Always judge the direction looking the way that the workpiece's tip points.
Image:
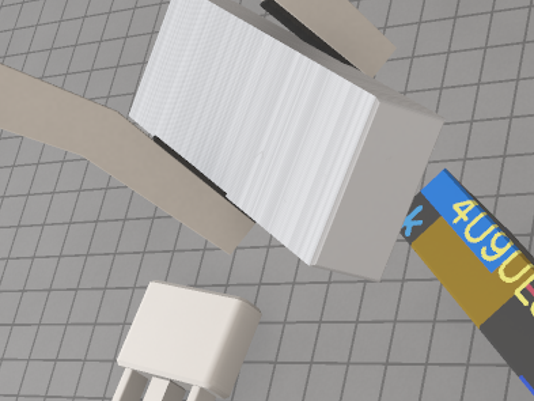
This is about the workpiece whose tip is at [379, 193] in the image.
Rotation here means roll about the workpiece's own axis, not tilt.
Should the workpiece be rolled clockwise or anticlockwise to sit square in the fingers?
anticlockwise
